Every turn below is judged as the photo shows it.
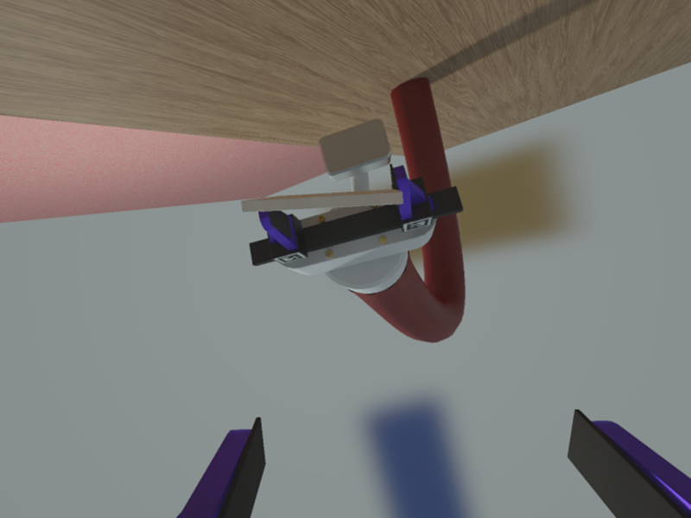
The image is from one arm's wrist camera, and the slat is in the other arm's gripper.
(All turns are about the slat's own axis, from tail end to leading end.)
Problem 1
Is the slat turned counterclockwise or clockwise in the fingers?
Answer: Clockwise
